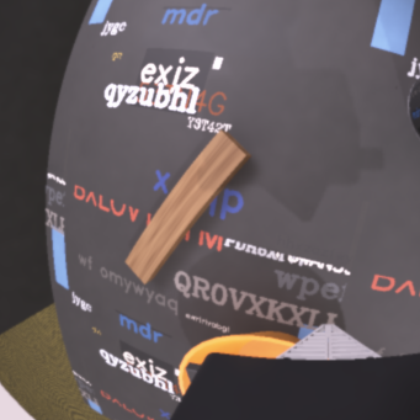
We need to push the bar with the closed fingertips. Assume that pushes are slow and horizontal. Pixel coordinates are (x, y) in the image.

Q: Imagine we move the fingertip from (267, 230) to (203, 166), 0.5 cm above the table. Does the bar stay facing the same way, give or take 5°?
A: No.
